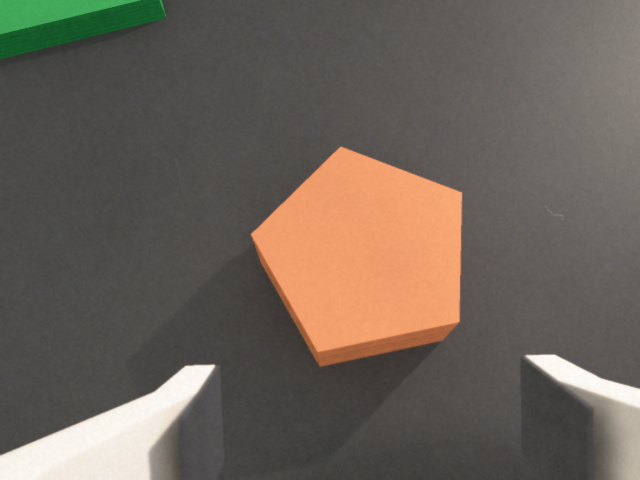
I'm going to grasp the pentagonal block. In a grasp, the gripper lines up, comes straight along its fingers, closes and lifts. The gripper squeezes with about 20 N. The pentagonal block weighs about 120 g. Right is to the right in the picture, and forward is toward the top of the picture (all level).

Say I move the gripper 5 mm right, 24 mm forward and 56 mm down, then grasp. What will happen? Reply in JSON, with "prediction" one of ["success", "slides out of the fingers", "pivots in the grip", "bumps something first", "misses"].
{"prediction": "success"}

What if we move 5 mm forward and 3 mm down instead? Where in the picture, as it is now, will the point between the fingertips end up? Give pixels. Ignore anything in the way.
[371, 389]

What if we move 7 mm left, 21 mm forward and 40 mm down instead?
[339, 352]

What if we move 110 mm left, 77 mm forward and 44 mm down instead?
[60, 204]
